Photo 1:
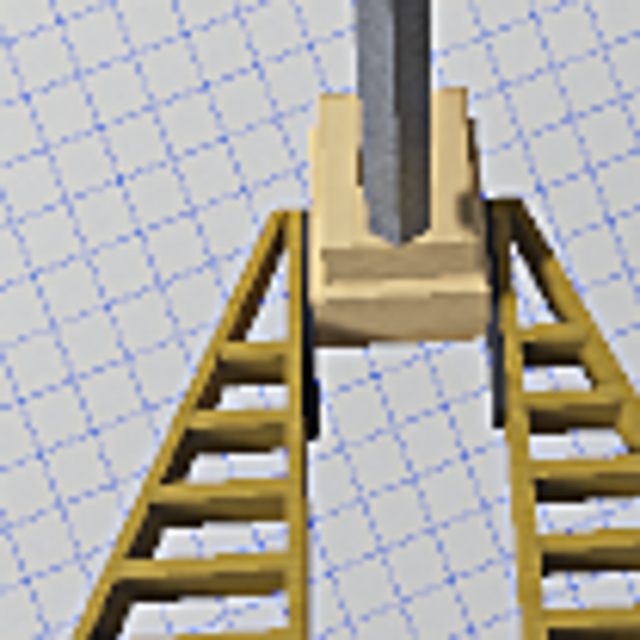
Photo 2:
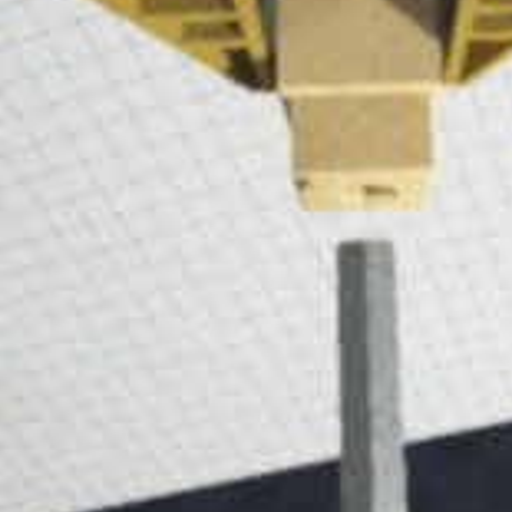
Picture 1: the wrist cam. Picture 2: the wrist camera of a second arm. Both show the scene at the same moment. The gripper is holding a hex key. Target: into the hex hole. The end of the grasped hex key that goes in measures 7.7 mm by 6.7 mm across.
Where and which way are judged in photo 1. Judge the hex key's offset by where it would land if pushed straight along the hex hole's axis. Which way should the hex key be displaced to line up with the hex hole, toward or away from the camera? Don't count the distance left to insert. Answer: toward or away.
away
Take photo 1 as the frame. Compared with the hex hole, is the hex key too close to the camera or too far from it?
Too close
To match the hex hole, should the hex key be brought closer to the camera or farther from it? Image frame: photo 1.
Farther
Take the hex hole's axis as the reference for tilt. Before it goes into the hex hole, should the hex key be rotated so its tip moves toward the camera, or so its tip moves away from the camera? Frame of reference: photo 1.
It should be rotated so its tip moves away from the camera.
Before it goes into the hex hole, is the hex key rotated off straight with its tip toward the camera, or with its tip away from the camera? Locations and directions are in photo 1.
It's rotated with its tip toward the camera.
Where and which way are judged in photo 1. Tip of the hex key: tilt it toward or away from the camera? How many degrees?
Away, 5°
